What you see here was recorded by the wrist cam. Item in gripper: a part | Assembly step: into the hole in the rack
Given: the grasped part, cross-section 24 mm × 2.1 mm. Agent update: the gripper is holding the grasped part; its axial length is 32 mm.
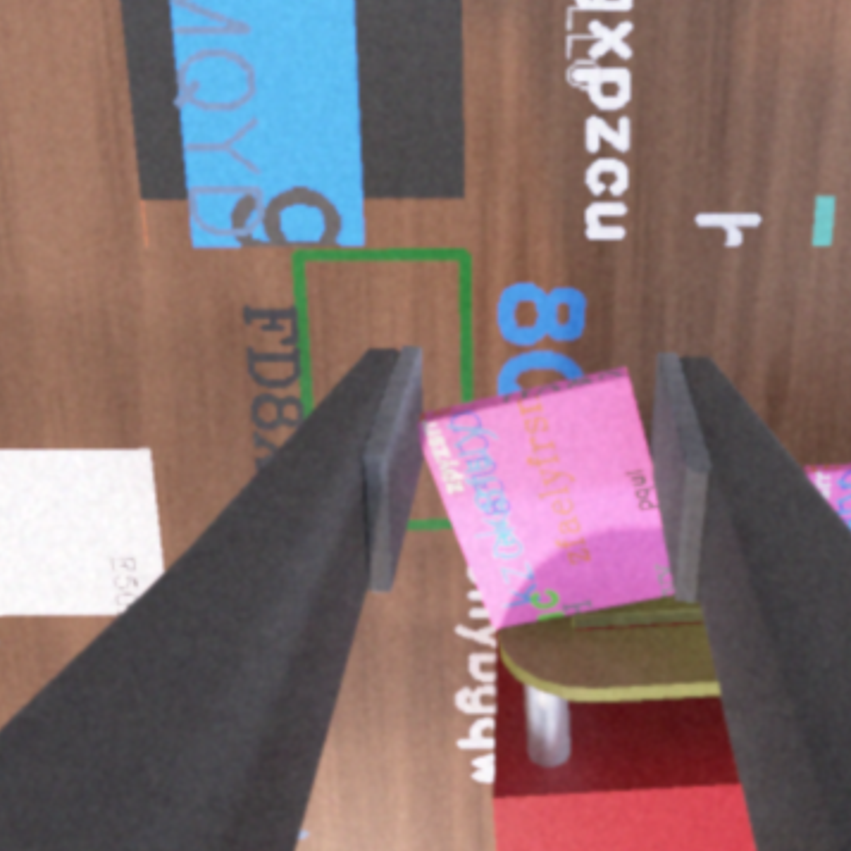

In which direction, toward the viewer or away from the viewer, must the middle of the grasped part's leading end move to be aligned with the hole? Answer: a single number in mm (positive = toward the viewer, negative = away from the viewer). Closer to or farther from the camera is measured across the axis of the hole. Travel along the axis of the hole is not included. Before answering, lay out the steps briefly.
Leading end at [588, 604], hole at [672, 617]
Gap along the axis ≈ 2.8 mm
Pushed straight in, it lands at [589, 624]
Its miss has a component of 8.2 px toward the viewer
Scale that way ≈ 4.9 px/mm
Offset = 8.2 / 4.9 = 1.7 mm
=> -1.7

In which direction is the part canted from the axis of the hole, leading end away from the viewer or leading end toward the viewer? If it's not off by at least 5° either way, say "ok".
away

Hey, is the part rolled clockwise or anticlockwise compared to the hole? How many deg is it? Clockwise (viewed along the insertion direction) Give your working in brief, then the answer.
Across its leading end, its midline runs from [495, 622] to [684, 586]
Matched to the hole, that would run from [495, 627] to [683, 581]
So it's rolled about 4° clockwise
=> clockwise, 4°

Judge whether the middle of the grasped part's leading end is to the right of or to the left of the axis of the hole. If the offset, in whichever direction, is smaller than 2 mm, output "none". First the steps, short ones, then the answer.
Leading end at [588, 604], hole at [672, 617]
Gap along the axis ≈ 2.8 mm
Pushed straight in, it lands at [589, 624]
Its miss has a component of 83.3 px to the left
Scale that way ≈ 8.07 px/mm
Offset = 83.3 / 8.07 = 10.3 mm
=> left

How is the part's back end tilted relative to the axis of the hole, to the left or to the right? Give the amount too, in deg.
left, 11°

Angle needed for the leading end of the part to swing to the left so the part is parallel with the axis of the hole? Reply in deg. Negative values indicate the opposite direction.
11
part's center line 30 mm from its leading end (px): [524, 410]
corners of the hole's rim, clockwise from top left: [573, 616], [767, 606], [772, 618], [575, 629]
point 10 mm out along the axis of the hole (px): [671, 546]
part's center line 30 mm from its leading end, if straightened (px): [580, 376]
